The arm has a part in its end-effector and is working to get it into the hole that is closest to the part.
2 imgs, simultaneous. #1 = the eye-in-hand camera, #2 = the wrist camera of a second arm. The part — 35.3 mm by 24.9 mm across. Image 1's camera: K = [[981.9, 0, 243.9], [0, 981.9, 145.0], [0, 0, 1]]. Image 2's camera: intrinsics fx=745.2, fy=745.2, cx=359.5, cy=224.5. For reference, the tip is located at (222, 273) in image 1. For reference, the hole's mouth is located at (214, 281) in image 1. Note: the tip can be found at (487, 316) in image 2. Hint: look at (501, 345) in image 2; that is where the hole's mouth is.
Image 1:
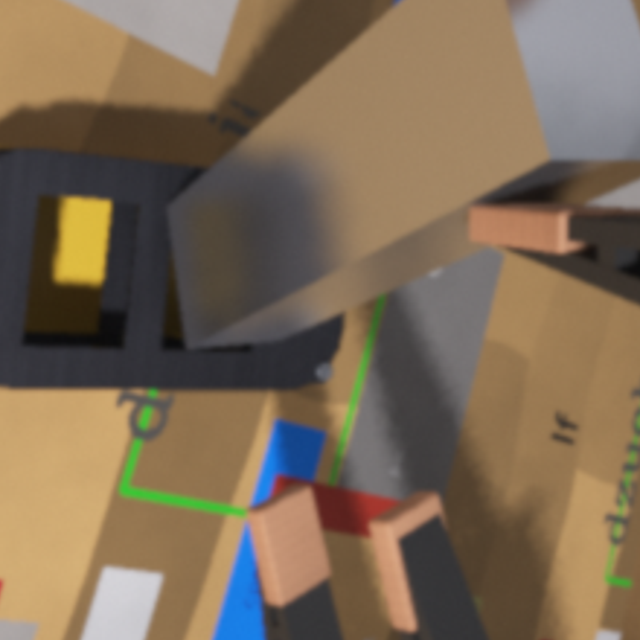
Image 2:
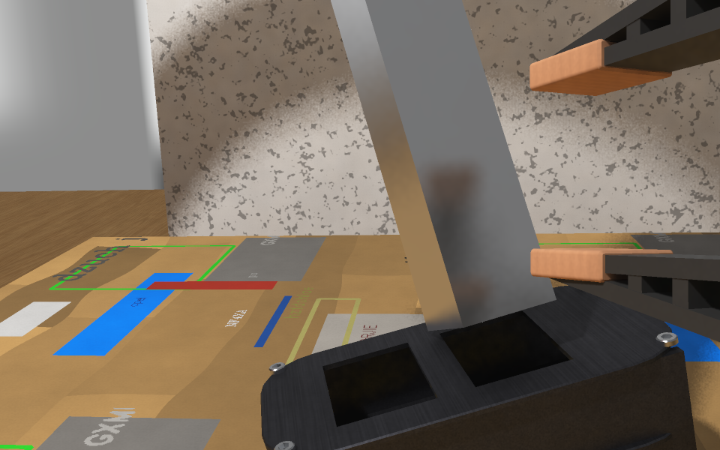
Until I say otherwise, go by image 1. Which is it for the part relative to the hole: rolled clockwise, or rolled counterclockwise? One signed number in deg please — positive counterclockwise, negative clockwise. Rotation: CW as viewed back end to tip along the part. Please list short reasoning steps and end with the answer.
Across its tip, its midline runs from (212, 205) to (233, 344)
Matched to the hole, that would run from (219, 206) to (226, 345)
So it's rolled about 6° counterclockwise
Final answer: 6
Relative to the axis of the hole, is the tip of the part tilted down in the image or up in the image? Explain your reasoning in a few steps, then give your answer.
Tip at (222, 273)
50 mm back along its center line: (321, 210)
If it were straight, that would be at (324, 301)
The difference has a component of 87.1 px up in the image
At about 4.93 px/mm, that's 87.1 / 4.93 = 17.7 mm
Its back end leans asin(17.7 / 50) = 21° that way, so its tip points down in the image
Final answer: down
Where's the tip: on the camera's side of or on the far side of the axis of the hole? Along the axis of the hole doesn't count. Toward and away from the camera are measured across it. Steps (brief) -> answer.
Image 1: tip at (222, 273), hole at (214, 281)
Image 2: tip at (487, 316), hole at (501, 345)
Let g be the gap along the axis, d the offset away from image 1's camera, and s the offset downward in image 1
s ≈ -2.4 mm
In image 1 it looks 1.5 mm out along the axis: 0.42 g + 0.91 d + 0.01 s = 1.5
In image 2 it looks 8.0 mm out along the axis: 0.9 g + 0.02 d - 0.43 s = 8.0
Solving: g = 7.8 mm, d = -1.9 mm
Final answer: camera's side
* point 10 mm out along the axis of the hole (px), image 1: (230, 286)
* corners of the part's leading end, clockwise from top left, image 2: (427, 331), (507, 307), (556, 299), (463, 327)
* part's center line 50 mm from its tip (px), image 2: (433, 140)
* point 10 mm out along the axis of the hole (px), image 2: (494, 311)
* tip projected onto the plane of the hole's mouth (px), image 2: (492, 342)
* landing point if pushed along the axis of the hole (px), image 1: (210, 270)
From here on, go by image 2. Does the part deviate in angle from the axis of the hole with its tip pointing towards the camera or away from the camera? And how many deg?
towards, 21 degrees
